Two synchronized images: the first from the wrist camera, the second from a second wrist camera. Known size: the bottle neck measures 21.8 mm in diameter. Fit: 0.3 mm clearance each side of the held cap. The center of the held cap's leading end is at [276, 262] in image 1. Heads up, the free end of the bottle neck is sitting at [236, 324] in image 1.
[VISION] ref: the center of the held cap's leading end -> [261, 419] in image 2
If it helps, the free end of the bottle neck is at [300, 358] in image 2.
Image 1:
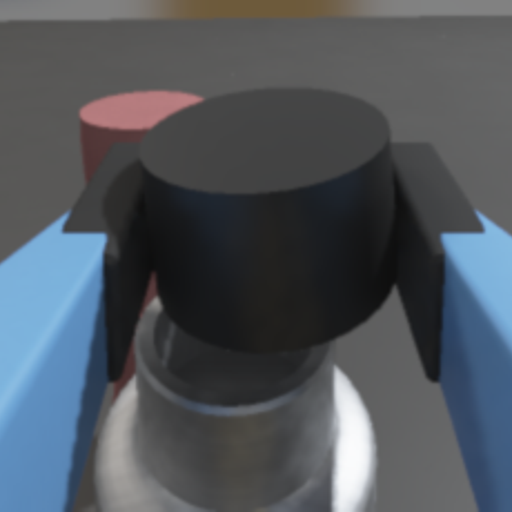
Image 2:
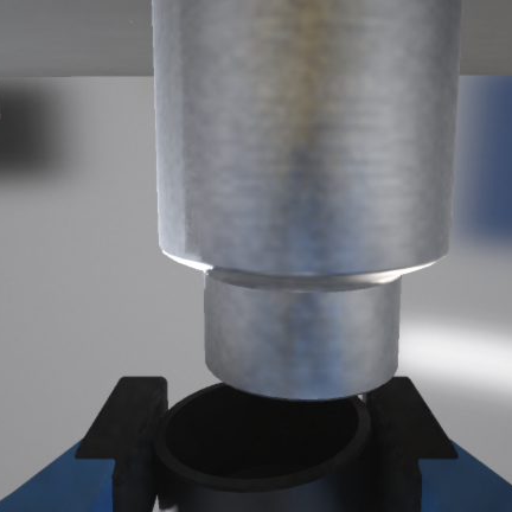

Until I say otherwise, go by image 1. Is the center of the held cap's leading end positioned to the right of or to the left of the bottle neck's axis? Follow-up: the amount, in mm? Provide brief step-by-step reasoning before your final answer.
Leading end at [276, 262], bottle neck at [236, 324]
Gap along the axis ≈ 7.4 mm
Pushed straight on, it lands at [276, 324]
Its miss has a component of 40.2 px to the right
Scale that way ≈ 9.16 px/mm
Offset = 40.2 / 9.16 = 4.4 mm
Answer: Right, 4.4 mm

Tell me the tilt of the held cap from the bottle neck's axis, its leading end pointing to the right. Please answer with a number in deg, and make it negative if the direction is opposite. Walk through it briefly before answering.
Leading end at [276, 262]
10 mm back along its center line: [268, 175]
If it were straight, that would be at [276, 174]
The difference has a component of 8.3 px to the left
At about 9.54 px/mm, that's 8.3 / 9.54 = 0.9 mm
Its back end leans asin(0.9 / 10) = 5° that way, so its leading end points to the right
Answer: 5

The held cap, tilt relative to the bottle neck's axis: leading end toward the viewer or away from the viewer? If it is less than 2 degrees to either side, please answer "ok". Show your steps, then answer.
Leading end at [276, 262]
10 mm back along its center line: [268, 175]
If it were straight, that would be at [276, 174]
The difference has a component of 0.0 px away from the viewer
At about 4.58 px/mm, that's 0.0 / 4.58 = 0.0 mm
Its back end leans asin(0.0 / 10) = 0° that way
Answer: ok
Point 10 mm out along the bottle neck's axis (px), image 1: [235, 239]
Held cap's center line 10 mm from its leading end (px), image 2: [269, 498]
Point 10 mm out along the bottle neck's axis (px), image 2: [299, 439]
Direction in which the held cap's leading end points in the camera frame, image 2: [-0.09, -0.99, -0.14]
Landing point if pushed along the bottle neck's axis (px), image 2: [261, 359]

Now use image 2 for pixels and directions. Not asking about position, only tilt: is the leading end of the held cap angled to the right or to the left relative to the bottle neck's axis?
Left
